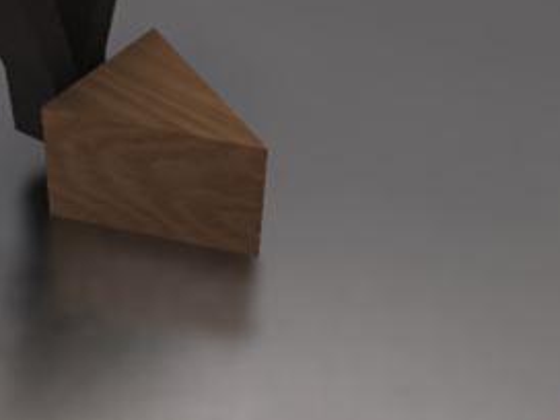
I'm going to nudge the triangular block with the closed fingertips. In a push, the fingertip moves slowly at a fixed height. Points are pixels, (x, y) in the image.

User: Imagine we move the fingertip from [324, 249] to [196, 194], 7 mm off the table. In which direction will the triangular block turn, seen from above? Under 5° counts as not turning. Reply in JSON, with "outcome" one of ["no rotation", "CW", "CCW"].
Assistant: {"outcome": "CW"}
